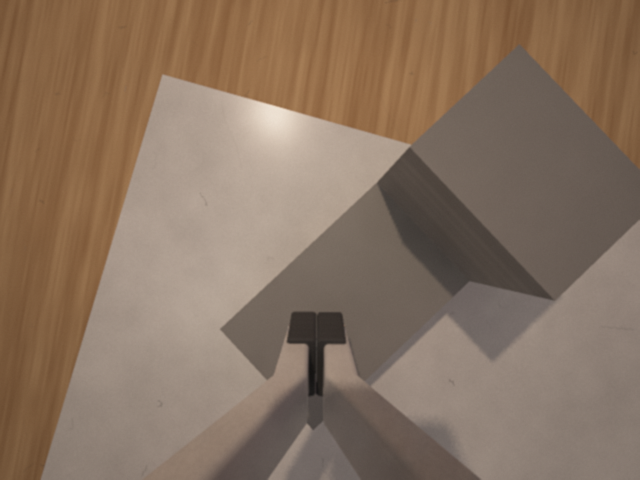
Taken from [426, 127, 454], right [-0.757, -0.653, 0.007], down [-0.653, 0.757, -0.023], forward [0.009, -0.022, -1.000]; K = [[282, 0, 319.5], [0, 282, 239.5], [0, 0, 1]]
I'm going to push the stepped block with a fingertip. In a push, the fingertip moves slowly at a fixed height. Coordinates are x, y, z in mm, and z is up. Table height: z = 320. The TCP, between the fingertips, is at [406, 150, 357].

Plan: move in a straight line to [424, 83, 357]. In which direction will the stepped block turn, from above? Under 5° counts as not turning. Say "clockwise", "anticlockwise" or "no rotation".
clockwise

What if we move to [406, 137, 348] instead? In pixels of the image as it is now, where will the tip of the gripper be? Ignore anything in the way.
[341, 300]

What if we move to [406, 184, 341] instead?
[261, 388]
